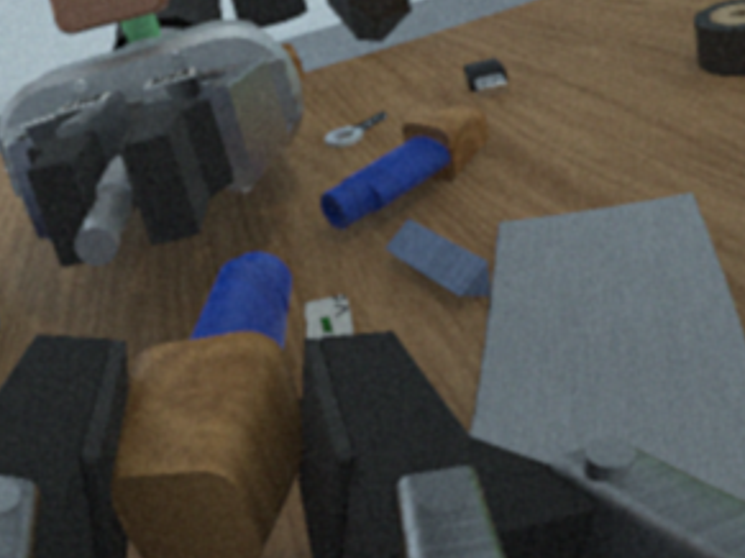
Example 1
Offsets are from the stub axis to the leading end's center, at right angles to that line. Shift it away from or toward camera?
Toward
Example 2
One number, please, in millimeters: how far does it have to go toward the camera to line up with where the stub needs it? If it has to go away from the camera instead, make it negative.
+3 mm
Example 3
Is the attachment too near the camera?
No
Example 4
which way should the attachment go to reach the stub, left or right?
left
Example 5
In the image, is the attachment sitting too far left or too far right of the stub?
Right
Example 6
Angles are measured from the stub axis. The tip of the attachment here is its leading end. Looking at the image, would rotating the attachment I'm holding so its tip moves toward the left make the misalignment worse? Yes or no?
No
